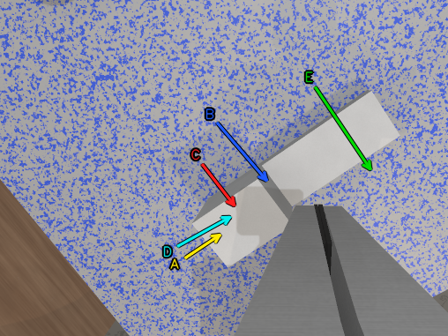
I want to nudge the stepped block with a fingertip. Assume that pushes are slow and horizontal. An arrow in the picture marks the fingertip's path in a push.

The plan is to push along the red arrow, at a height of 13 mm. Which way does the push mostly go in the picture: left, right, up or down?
down

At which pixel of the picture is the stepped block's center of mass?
[275, 189]

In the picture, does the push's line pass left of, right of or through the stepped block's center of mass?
Left of it

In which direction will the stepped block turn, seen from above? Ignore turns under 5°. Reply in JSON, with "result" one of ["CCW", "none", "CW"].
{"result": "CCW"}
